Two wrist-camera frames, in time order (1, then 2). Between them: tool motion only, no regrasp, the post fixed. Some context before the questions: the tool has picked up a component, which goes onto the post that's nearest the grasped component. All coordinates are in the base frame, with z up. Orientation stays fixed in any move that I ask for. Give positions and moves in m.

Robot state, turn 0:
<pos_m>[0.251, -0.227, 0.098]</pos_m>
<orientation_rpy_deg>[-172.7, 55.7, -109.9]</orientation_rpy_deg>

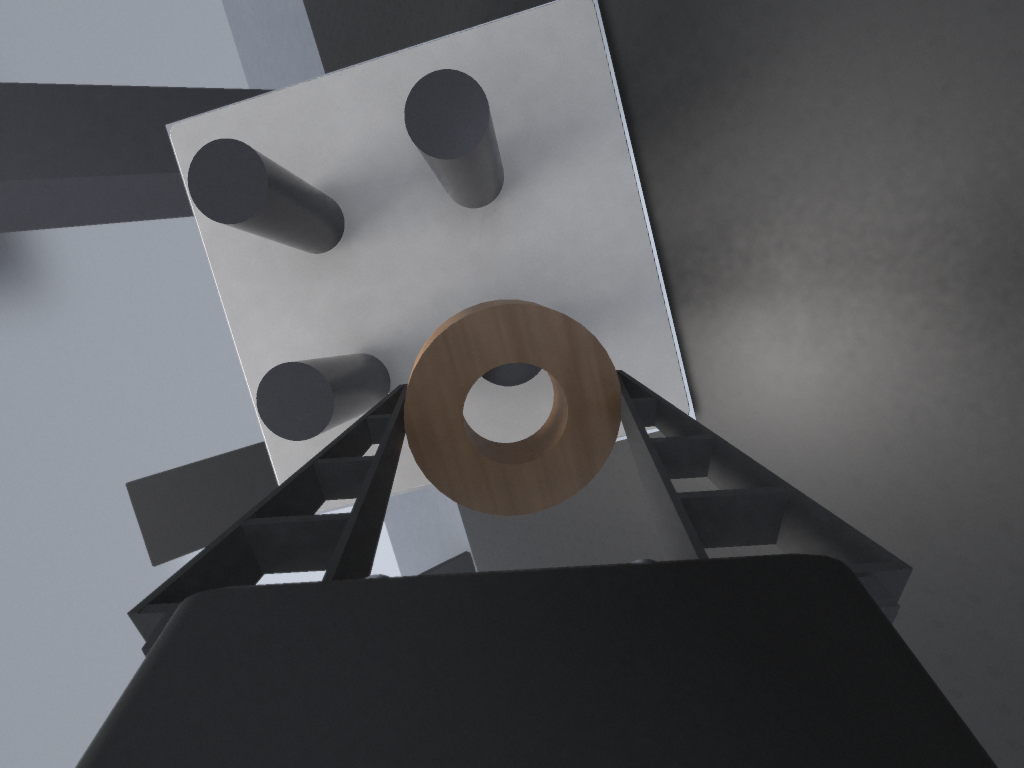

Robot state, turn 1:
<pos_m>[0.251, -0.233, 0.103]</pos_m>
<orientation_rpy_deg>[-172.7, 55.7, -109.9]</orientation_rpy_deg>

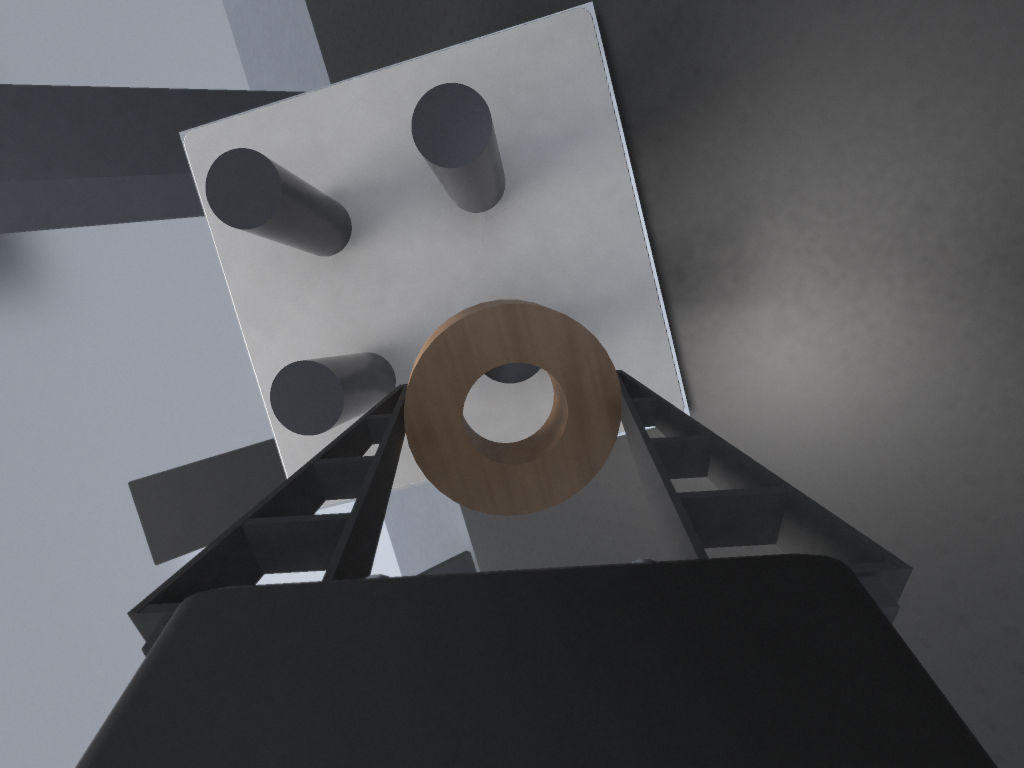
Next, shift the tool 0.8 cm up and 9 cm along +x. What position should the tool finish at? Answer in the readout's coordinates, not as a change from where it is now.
[0.341, -0.233, 0.111]
